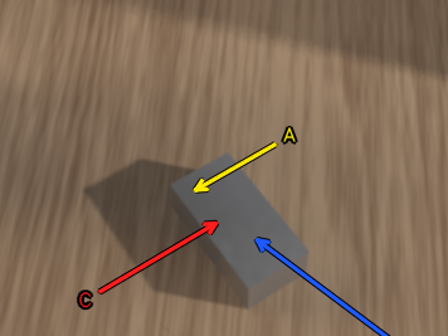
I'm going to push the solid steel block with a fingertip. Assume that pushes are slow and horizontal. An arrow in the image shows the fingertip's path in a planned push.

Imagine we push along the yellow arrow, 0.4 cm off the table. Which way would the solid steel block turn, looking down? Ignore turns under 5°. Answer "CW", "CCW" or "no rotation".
CCW
